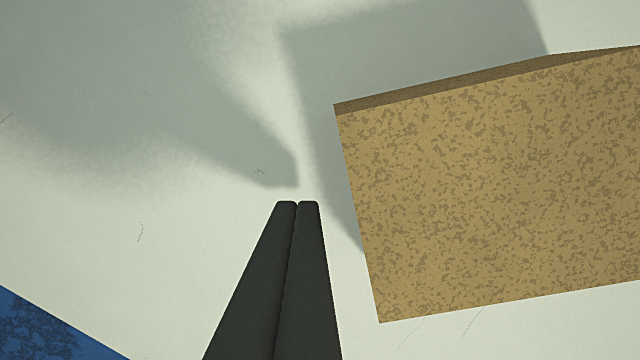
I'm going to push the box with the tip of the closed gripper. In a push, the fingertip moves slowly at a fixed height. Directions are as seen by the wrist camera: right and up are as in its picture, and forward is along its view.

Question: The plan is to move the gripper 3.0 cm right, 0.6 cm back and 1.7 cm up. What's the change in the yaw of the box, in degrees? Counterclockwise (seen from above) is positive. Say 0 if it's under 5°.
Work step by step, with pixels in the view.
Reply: The push goes from [298, 212] to [394, 159].
In the view, it goes mostly right.
The center of mass is at [469, 180]. Projected to the push's height, it's at [464, 177].
The push's line passes above the center of mass.
Pushing right, above the center of mass, turns it clockwise.
Answer: -11
